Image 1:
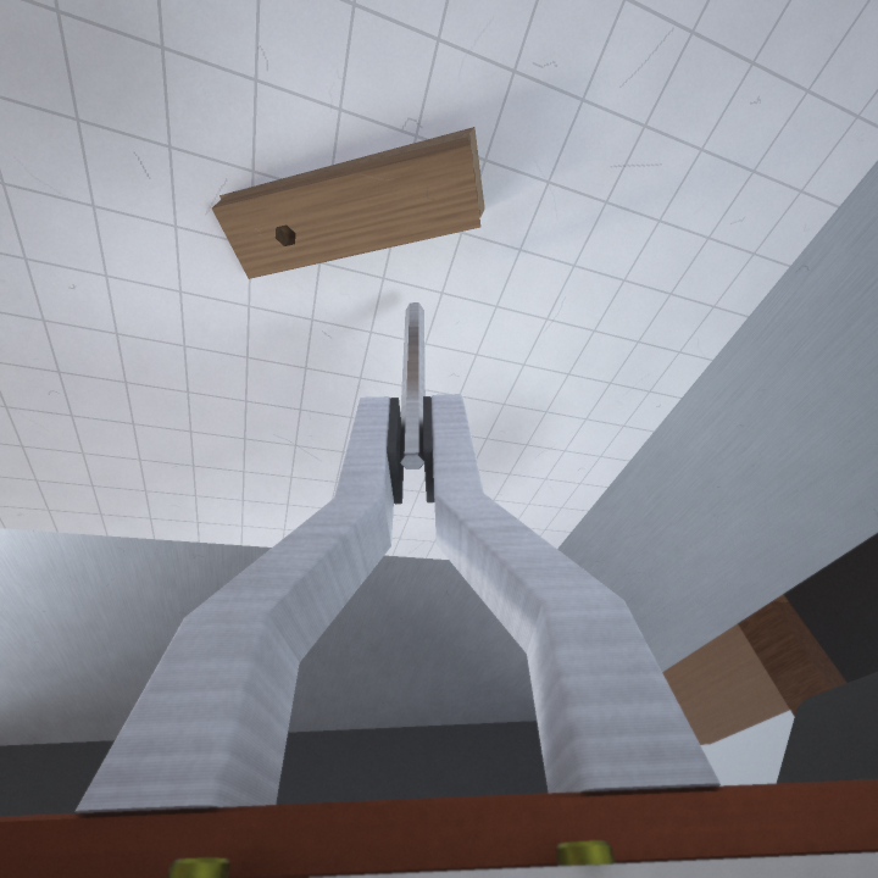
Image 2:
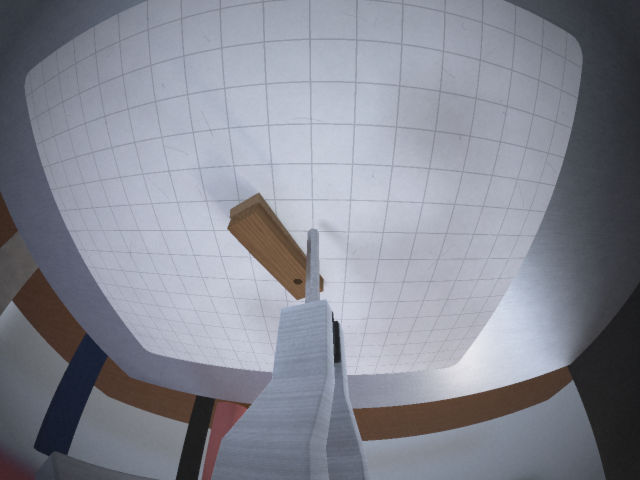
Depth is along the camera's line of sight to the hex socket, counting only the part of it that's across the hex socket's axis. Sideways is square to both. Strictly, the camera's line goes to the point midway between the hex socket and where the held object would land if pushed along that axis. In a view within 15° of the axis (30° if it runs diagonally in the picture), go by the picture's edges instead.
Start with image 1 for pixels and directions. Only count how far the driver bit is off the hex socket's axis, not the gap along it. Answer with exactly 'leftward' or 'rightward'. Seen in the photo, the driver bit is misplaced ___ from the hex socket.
rightward
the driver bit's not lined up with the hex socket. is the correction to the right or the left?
to the left
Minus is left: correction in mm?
-42 mm
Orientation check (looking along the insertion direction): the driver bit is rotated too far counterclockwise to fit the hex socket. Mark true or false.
False
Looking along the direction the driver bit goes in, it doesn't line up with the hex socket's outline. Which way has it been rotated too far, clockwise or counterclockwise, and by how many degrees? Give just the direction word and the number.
clockwise 10
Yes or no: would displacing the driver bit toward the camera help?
Yes
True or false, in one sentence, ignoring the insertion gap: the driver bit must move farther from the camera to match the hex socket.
False, it must not move farther from the camera.
